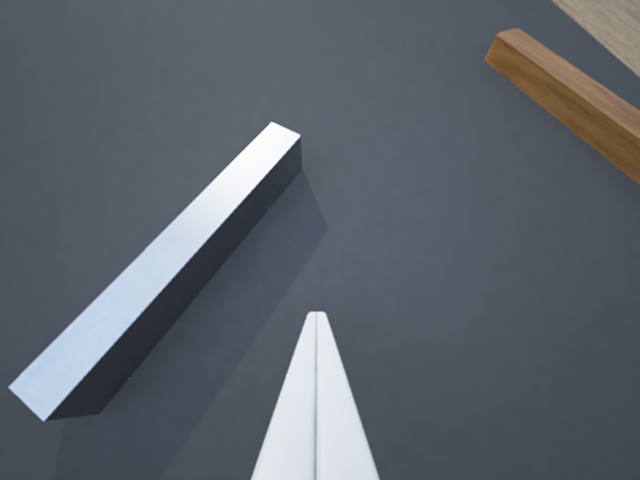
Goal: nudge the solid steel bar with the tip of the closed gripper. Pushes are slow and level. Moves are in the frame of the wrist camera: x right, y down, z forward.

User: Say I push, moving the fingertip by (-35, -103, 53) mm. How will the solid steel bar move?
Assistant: It slides, and turns counterclockwise by about 20° (seen from above).

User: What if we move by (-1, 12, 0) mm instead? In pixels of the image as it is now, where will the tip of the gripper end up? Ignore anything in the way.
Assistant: (315, 346)

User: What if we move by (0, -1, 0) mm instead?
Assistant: (316, 315)

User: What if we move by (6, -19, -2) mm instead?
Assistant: (332, 273)

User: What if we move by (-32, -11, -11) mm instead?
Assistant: (233, 295)

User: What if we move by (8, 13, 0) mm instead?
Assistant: (335, 348)
